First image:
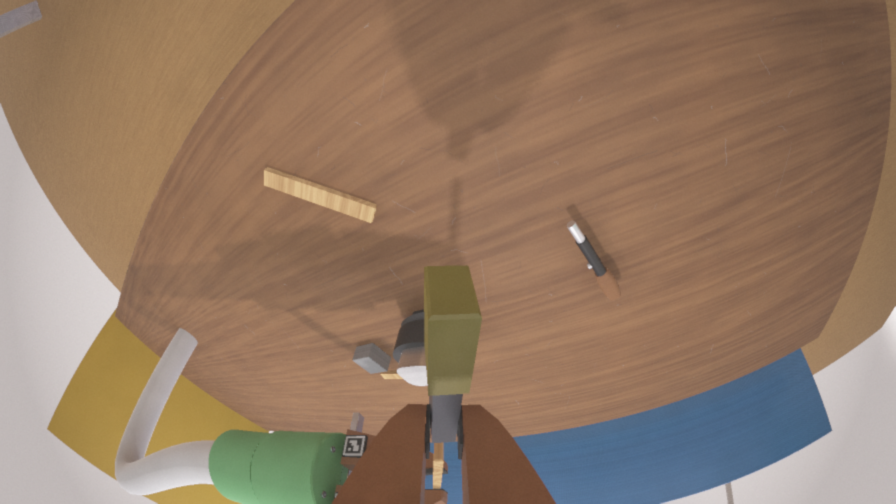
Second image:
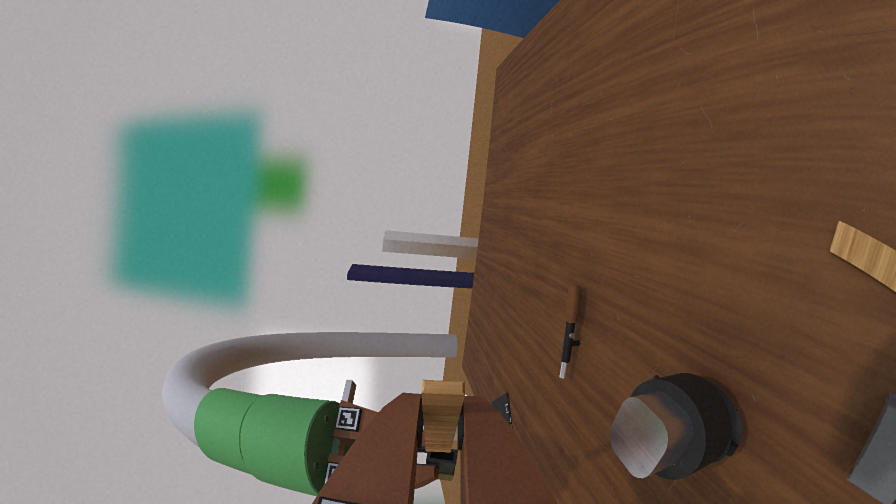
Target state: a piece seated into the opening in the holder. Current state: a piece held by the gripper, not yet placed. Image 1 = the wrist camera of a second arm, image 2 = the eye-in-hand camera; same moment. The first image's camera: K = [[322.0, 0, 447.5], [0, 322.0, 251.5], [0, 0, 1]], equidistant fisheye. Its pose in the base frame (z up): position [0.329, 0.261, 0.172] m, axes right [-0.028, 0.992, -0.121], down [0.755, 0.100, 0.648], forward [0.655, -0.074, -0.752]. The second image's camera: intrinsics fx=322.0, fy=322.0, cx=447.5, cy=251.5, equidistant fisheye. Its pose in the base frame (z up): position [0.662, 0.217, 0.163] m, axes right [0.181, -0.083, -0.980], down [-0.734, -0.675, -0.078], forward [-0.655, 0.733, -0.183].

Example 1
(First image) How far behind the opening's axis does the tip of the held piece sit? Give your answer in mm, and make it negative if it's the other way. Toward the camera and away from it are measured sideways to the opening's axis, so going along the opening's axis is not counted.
-2.8
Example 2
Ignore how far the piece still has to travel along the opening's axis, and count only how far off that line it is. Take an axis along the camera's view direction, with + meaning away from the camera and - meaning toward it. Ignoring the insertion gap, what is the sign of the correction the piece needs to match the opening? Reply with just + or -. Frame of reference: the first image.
+
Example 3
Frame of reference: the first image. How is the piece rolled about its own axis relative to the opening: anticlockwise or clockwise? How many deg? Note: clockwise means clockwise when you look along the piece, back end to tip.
6° anticlockwise
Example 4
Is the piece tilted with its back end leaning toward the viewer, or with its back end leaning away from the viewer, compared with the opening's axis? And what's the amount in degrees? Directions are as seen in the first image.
0°
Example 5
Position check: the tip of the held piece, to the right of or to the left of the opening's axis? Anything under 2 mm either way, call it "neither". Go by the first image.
neither
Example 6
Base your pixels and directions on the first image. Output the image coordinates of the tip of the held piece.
(438, 448)
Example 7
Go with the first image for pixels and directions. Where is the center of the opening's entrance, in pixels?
(441, 424)
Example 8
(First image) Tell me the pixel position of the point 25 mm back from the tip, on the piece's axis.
(437, 464)
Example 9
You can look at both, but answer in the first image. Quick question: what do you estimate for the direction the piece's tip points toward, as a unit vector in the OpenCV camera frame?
[0.04, -0.84, -0.55]
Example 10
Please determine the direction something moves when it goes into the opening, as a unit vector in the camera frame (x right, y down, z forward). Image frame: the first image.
[0.04, -0.84, -0.55]
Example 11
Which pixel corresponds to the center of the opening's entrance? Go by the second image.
(442, 455)
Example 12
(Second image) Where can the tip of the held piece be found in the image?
(438, 448)
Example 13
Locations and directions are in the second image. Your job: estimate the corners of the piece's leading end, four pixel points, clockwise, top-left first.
(427, 444), (449, 445), (448, 451), (427, 450)
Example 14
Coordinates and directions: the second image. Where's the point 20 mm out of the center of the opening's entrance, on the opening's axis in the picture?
(443, 448)
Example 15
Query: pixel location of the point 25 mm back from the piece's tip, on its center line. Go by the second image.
(439, 437)
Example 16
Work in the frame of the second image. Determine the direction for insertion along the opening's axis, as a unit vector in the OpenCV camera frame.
[-0.04, 0.74, 0.67]
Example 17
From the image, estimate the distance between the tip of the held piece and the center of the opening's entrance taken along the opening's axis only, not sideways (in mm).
22.4
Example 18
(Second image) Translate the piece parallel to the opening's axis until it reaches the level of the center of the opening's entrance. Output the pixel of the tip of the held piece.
(437, 455)
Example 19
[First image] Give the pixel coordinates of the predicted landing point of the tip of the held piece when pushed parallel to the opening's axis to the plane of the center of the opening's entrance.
(439, 429)
